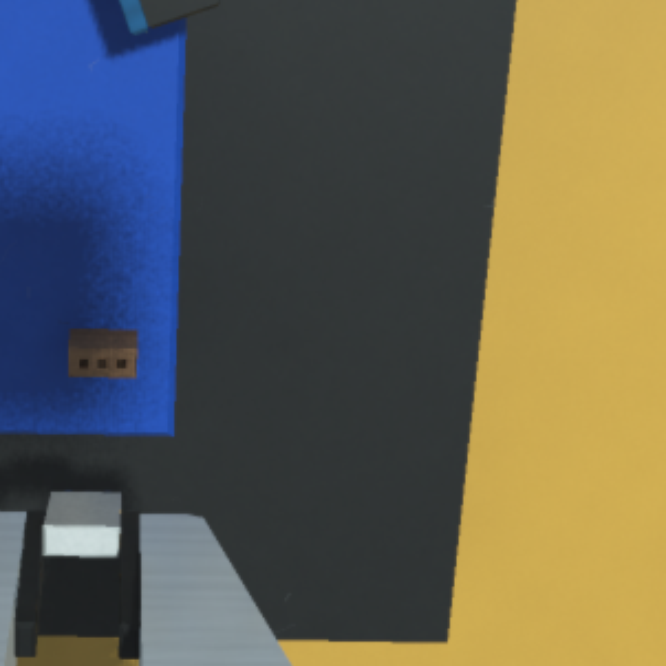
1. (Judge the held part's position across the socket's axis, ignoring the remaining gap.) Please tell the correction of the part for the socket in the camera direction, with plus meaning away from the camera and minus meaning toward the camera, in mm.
-10 mm
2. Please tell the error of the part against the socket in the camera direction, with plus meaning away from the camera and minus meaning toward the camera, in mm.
+10 mm
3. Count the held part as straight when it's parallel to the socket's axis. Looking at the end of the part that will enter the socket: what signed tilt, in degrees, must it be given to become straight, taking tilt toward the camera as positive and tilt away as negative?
13°
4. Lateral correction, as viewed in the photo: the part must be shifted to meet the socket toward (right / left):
Right
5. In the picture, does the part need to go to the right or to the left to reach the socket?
It needs to go to the right.
